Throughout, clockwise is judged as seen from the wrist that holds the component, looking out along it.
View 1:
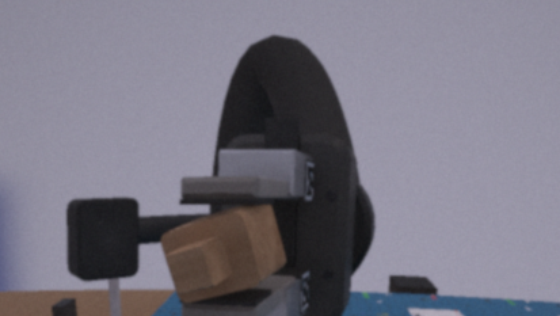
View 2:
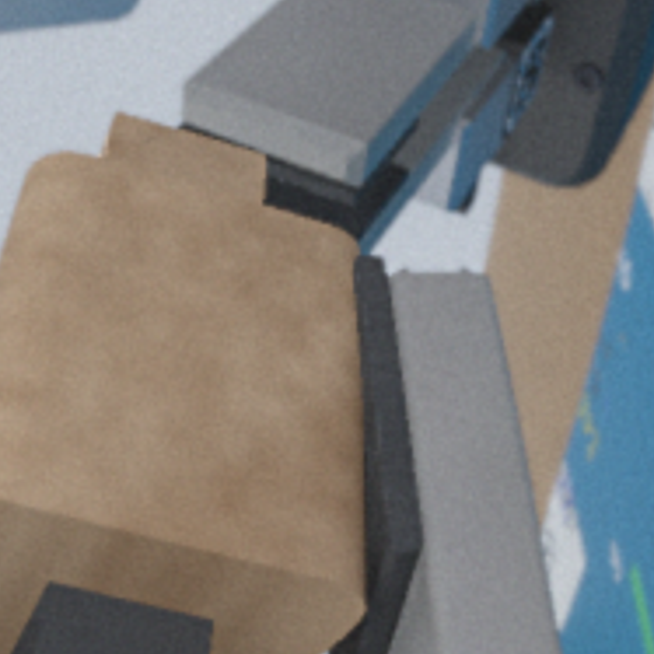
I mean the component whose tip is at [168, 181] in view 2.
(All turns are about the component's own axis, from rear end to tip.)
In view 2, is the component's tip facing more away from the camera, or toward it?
Away
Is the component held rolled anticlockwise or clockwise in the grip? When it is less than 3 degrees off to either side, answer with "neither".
Clockwise
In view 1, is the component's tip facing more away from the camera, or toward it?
Toward
